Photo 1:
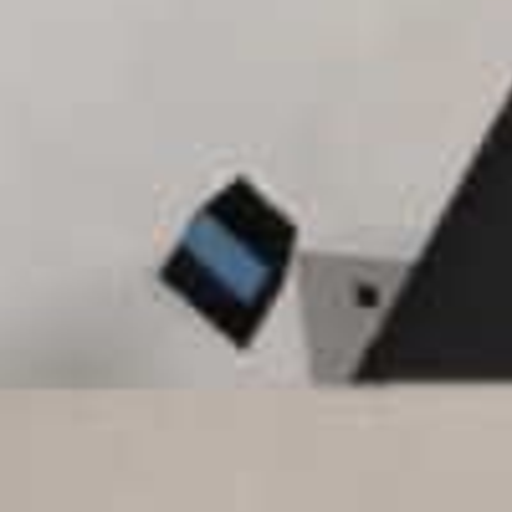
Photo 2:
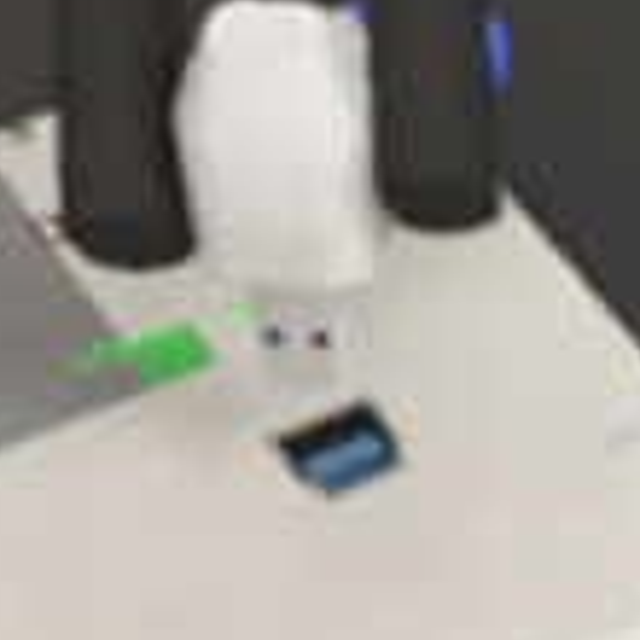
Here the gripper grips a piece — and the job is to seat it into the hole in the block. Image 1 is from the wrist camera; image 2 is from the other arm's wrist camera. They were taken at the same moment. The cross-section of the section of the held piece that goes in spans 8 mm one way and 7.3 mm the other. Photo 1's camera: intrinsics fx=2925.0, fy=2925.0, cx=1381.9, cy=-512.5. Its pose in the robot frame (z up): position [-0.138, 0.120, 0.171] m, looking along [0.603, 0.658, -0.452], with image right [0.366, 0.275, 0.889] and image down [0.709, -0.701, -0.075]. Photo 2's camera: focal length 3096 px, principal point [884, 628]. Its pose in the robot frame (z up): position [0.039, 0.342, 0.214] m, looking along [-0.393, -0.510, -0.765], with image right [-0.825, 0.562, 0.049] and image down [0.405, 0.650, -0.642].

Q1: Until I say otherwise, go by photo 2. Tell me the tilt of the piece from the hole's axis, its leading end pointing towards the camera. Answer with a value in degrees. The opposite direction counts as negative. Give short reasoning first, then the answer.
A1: If it were straight, the piece would be seen about 45° from end-on
It's seen about 47° from end-on
Its back end leans 47 - 45 = 2° farther from the camera, so its leading end points closer to the camera
So: 2

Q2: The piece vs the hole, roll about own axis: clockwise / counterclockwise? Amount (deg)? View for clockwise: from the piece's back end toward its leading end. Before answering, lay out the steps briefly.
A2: Across its leading end, its midline runs from [262, 358] to [365, 364]
Matched to the hole, that would run from [267, 380] to [359, 342]
So it's rolled about 37° clockwise
So: 37° clockwise
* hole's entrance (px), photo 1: [235, 257]
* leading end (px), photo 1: [349, 294]
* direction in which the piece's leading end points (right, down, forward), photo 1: [-0.88, 0.05, 0.48]
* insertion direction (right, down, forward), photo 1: [-0.89, 0.07, 0.45]
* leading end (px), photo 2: [313, 361]
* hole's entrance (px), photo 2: [342, 450]
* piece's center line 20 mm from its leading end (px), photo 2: [285, 160]
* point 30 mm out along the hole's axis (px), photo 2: [307, 165]
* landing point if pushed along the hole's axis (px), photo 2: [324, 444]
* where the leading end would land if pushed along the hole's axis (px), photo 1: [232, 286]
